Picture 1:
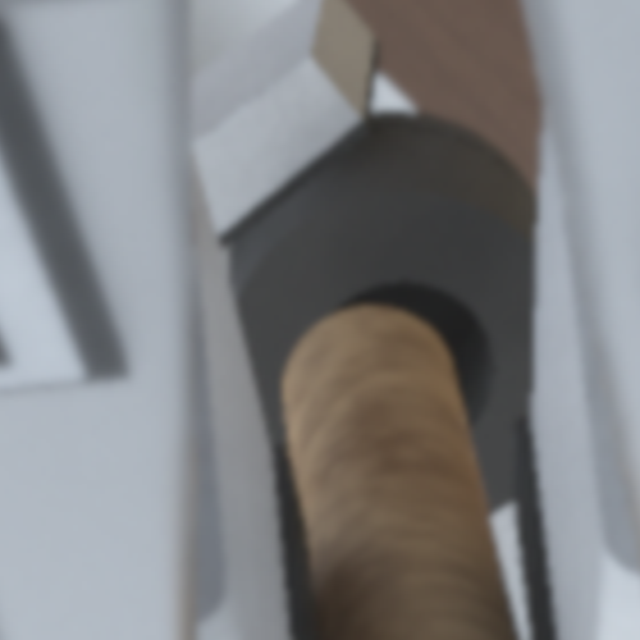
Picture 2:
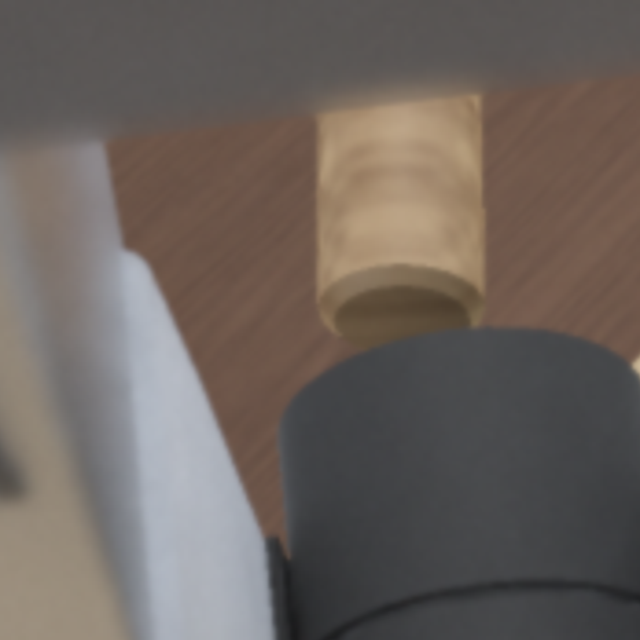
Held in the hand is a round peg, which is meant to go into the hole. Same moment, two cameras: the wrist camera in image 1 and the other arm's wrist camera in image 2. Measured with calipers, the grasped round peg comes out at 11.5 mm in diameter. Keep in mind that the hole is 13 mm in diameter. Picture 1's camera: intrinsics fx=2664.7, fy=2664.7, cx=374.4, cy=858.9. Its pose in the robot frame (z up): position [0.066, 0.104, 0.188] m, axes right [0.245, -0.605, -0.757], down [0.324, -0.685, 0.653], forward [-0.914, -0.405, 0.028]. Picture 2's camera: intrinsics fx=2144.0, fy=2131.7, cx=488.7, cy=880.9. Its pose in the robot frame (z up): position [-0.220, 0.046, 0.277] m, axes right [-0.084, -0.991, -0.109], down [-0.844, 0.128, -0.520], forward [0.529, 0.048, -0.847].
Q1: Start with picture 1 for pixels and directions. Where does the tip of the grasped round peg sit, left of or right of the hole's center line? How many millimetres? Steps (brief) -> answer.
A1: Leading end at (367, 381), hole at (402, 372)
Gap along the axis ≈ 8.2 mm
Pushed straight in, it lands at (364, 342)
Its miss has a component of 34.9 px left
Scale that way ≈ 14.27 px/mm
Offset = 34.9 / 14.27 = 2.4 mm
Answer: 2.4 mm left

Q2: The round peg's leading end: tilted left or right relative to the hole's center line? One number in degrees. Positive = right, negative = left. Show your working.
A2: Leading end at (367, 381)
30 mm back along its center line: (407, 592)
If it were straight, that would be at (382, 555)
The difference has a component of 21.8 px right
At about 17.34 px/mm, that's 21.8 / 17.34 = 1.3 mm
Its tail end leans asin(1.3 / 30) = 2° that way, so its leading end points left
Answer: -2

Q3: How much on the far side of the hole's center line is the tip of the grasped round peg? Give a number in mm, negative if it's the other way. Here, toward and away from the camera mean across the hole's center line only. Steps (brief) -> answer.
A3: Picture 1: leading end at (367, 381), hole at (402, 372)
Picture 2: leading end at (402, 322), hole at (463, 426)
Let g be the gap along the axis, d the offset away from picture 1's camera, and s the offset to the right in picture 1
s ≈ -2.4 mm
In picture 1 it looks 0.3 mm out along the axis: 0.33 g + 0.94 d + 0.02 s = 0.3
In picture 2 it looks 7.5 mm out along the axis: 0.88 g + 0.26 d - 0.39 s = 7.5
Solving: g = 8.2 mm, d = -2.5 mm
Answer: -2.5

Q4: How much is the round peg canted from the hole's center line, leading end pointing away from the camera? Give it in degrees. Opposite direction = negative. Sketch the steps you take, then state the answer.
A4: If it were straight, the round peg would be seen about 19° from end-on
It's seen about 24° from end-on
Its tail end leans 24 - 19 = 5° away from the camera, so its leading end points towards the camera
Answer: -5
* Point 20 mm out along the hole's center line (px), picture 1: (414, 475)
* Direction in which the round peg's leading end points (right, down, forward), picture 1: [-0.08, -0.55, 0.83]
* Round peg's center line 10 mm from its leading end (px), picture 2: (400, 195)
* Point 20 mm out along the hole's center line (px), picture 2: (433, 174)
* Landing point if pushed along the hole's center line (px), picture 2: (413, 427)
